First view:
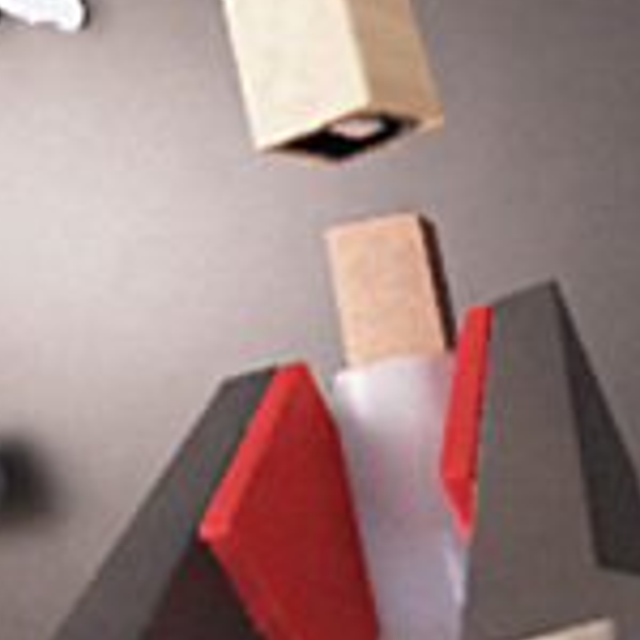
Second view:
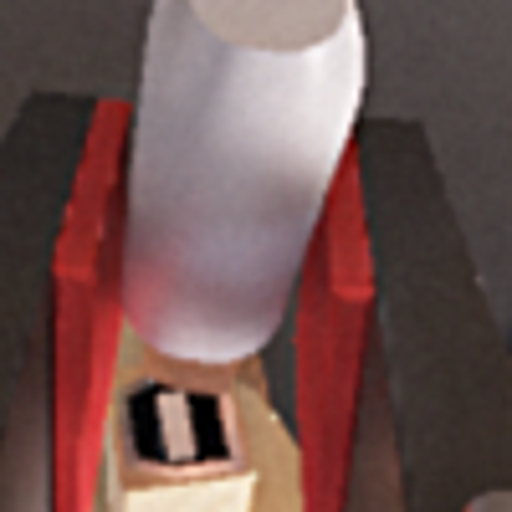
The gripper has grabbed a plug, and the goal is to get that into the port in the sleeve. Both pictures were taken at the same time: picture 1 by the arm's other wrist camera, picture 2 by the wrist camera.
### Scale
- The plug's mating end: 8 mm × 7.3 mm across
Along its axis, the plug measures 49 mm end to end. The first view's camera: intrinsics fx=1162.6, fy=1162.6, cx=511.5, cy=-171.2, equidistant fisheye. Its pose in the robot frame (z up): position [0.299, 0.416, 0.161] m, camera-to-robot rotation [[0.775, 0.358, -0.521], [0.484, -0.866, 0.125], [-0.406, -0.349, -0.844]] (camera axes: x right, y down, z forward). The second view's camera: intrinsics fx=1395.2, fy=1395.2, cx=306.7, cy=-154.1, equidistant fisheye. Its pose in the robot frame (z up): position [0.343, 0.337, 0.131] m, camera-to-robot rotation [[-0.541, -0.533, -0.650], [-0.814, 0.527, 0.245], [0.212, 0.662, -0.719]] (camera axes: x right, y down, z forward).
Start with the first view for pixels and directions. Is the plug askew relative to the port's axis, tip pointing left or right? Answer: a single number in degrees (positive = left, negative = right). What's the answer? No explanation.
-4

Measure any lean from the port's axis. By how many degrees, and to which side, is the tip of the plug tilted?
4° to the right

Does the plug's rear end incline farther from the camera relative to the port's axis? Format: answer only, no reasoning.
no

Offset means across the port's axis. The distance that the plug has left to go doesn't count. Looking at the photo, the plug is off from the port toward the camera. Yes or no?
No

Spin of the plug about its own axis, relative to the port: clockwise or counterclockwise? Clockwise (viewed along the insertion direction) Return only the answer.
clockwise
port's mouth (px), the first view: (353, 136)
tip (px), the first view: (383, 226)
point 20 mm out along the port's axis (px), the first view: (419, 373)
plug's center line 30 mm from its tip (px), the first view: (459, 584)
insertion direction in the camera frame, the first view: [-0.29, -0.83, 0.48]
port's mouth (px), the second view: (176, 422)
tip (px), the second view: (187, 348)
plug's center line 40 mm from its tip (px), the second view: (248, 79)
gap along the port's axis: 7.1 mm
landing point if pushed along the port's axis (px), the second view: (185, 385)
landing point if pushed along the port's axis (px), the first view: (362, 146)

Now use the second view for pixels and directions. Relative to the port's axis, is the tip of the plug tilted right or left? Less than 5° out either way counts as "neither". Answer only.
neither
